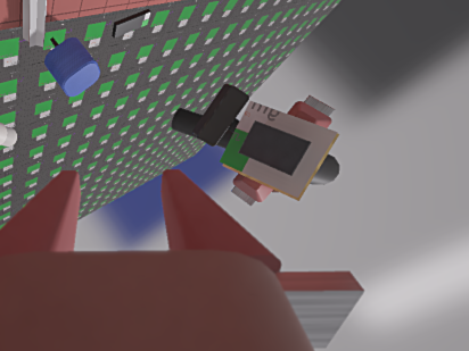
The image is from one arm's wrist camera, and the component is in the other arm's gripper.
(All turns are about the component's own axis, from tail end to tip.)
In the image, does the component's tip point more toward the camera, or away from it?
Toward
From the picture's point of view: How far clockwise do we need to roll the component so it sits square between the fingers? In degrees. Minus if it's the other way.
11
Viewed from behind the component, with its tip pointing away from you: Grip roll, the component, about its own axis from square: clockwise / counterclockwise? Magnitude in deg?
Clockwise, 11°
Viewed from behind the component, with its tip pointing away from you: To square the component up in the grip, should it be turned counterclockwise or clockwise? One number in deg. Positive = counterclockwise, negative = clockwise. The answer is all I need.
11
